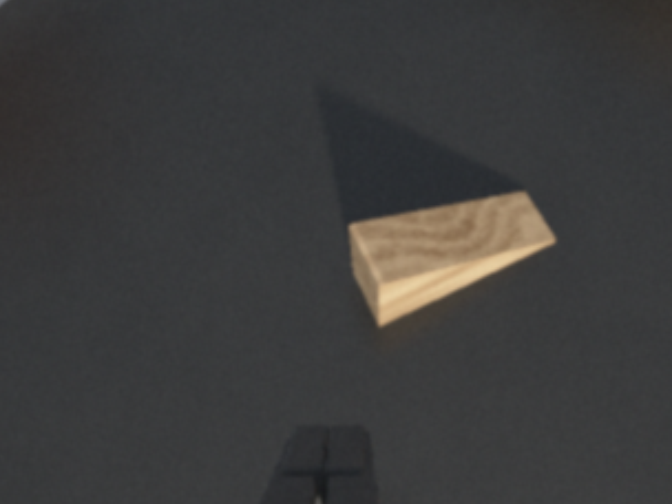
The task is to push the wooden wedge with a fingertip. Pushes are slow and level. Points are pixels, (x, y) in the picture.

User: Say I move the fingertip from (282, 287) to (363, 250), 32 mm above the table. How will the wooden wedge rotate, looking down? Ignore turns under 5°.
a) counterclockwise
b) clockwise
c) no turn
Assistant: c
